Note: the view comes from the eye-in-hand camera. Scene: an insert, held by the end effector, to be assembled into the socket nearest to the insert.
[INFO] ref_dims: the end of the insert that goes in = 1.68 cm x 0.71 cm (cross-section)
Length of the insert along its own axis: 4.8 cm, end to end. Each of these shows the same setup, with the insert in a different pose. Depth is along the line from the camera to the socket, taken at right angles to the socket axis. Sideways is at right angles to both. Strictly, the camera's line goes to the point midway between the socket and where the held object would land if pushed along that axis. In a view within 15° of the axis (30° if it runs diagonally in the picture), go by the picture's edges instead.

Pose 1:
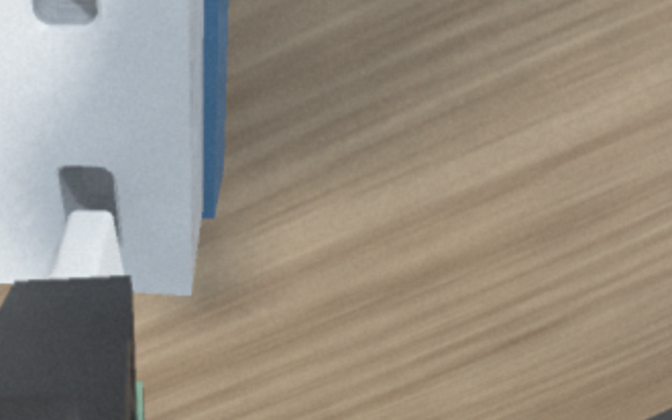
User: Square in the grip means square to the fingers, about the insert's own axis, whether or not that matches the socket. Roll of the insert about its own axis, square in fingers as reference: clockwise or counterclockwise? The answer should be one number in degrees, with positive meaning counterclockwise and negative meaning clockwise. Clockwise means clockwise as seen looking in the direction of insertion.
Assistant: 4
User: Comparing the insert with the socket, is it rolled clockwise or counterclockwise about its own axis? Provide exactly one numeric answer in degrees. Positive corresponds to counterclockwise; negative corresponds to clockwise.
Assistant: 4
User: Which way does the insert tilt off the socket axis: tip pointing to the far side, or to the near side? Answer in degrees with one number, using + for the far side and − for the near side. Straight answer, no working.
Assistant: 0
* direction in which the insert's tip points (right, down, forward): [0.09, -0.76, 0.64]

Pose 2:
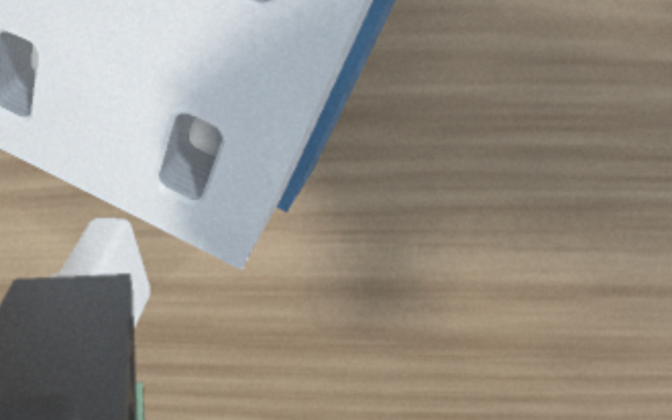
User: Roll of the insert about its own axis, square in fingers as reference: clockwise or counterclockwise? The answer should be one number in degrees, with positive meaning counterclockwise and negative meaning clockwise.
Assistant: 12
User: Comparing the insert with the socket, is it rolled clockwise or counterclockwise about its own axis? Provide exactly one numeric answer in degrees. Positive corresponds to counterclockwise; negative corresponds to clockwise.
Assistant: 27
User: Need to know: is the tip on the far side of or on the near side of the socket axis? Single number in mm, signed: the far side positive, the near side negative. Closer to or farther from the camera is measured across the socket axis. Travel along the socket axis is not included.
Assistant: 3
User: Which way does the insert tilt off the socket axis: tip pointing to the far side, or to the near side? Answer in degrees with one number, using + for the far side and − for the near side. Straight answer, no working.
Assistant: 5
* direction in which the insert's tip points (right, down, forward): [0.27, -0.69, 0.67]

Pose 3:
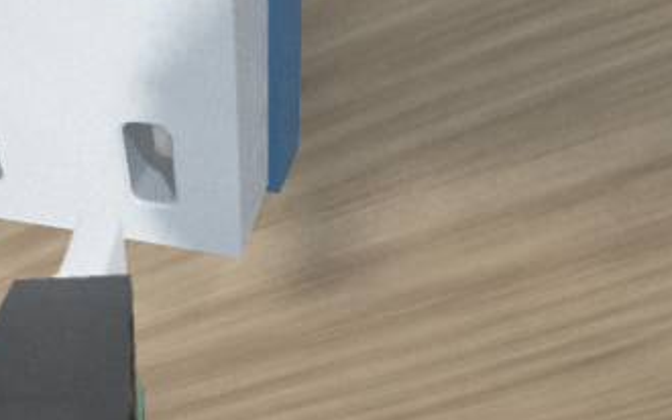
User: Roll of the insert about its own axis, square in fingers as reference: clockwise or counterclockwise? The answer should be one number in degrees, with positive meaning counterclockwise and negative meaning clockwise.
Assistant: 0
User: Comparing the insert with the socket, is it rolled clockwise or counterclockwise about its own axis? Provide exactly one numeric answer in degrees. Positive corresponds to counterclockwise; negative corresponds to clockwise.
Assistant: -4
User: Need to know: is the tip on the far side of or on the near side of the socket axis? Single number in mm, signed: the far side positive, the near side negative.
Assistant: -2
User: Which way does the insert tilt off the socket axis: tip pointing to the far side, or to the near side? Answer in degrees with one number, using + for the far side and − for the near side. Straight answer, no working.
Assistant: 5
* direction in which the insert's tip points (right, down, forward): [0.14, -0.74, 0.66]

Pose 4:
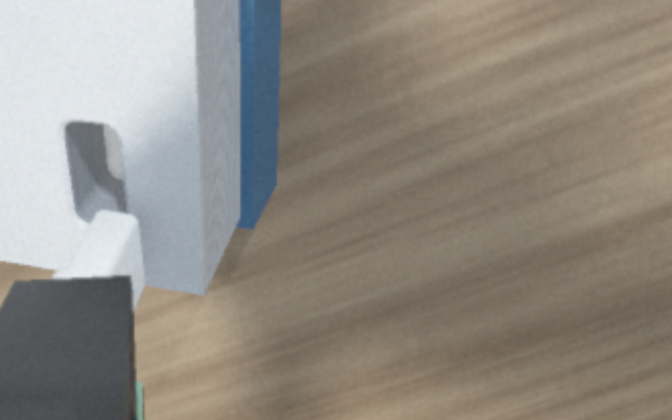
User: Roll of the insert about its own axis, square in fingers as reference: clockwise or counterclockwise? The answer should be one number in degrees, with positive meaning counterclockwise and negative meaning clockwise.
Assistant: 2
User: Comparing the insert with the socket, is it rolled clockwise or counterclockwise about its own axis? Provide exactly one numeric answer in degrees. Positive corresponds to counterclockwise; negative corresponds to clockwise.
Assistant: -3
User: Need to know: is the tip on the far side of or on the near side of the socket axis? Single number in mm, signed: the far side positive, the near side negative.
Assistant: 8
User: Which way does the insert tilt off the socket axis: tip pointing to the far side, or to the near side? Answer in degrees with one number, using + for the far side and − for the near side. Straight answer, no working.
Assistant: -7
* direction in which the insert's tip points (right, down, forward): [0.28, -0.73, 0.62]

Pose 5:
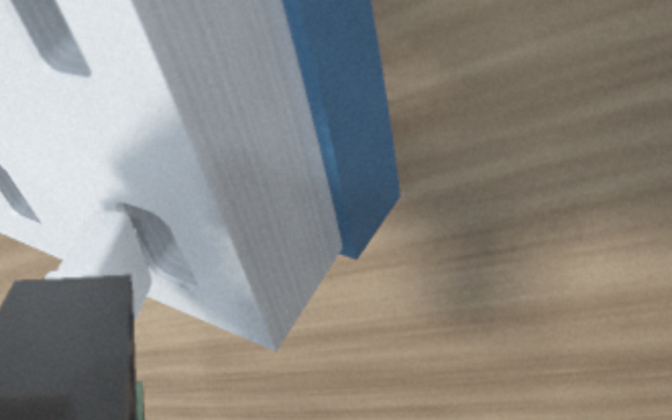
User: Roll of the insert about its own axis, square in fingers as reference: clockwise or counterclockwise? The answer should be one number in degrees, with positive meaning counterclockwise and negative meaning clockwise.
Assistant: 13
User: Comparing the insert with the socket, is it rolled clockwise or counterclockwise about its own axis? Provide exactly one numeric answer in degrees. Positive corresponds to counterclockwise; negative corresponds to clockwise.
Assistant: 0
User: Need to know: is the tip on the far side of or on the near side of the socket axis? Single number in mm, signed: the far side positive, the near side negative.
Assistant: 4
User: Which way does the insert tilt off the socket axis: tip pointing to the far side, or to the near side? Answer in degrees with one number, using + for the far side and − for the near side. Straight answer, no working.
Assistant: 20
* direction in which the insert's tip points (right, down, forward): [0.28, -0.73, 0.62]

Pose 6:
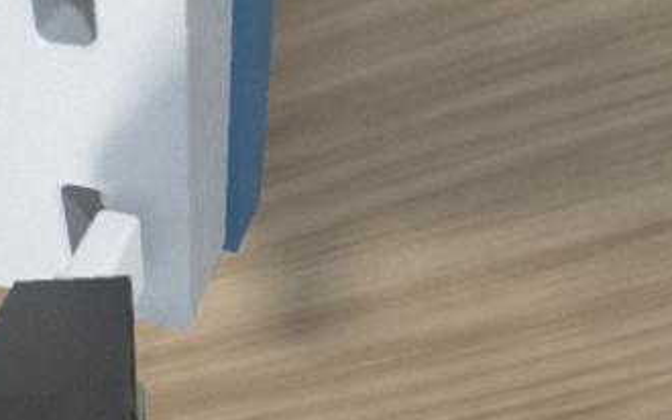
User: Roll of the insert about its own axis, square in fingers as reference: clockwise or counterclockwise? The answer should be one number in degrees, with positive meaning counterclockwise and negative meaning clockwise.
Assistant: 0
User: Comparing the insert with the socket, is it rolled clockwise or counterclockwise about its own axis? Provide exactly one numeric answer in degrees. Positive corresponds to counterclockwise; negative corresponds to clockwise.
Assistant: 0
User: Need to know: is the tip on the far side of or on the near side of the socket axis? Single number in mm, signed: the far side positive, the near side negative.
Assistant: -3
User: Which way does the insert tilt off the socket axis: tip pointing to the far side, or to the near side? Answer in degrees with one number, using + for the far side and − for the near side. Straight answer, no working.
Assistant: 0
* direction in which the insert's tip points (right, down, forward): [0.28, -0.73, 0.62]

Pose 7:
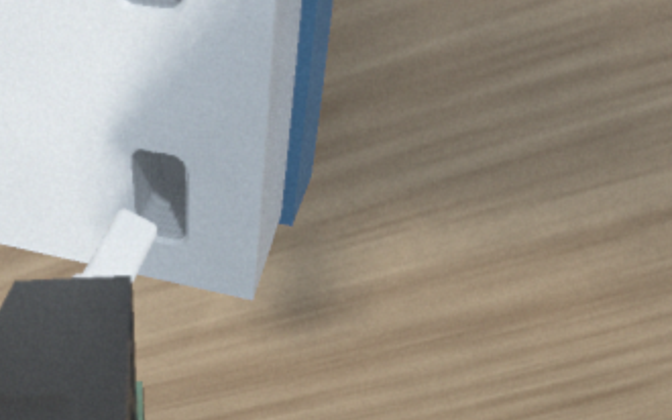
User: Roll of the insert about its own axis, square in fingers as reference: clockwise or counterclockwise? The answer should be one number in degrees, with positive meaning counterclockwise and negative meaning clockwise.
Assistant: -23
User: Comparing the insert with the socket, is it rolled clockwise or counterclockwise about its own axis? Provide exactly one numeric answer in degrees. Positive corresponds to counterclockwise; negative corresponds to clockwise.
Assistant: -23
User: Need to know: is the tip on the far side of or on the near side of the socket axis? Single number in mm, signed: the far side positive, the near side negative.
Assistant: 2
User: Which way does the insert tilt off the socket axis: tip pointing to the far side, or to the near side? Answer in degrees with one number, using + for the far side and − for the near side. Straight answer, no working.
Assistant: -3
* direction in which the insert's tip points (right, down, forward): [0.31, -0.75, 0.58]
